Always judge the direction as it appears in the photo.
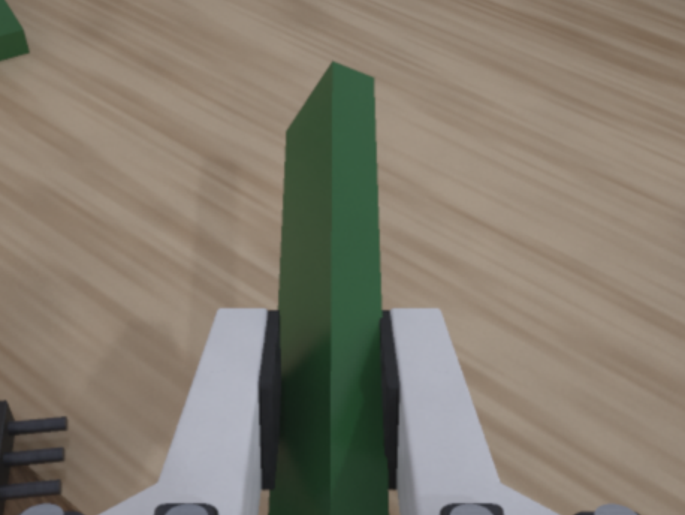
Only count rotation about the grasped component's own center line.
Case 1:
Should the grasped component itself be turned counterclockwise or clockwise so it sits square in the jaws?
counterclockwise
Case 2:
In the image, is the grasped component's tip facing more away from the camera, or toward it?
away
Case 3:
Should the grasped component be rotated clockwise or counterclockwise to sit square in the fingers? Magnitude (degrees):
counterclockwise, 27.1°
